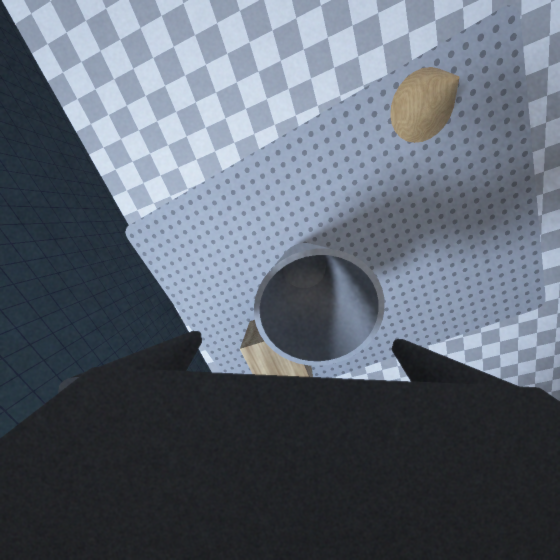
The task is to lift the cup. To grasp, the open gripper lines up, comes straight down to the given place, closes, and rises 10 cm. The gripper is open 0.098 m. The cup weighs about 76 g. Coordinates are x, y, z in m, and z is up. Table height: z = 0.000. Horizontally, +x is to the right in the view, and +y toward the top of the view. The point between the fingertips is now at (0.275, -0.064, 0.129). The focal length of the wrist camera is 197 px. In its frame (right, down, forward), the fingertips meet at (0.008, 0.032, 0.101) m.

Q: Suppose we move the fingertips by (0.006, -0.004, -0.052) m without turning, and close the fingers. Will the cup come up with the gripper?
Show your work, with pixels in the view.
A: Open fingertips: (237, 302) and (364, 306)
Their height above the table: 0.077 m
Way in: clear.
The fingers overlap it by 0.032 m from their tips.
Width at the pads: 0.075 m
Once gripped, the pads press on it about 10° from head-on.
Weight: about 76 g
Center of mass: (308, 282), 0.010 m horizontally from the middle of where it's gripped
The pads can hold that.
Answer: Yes
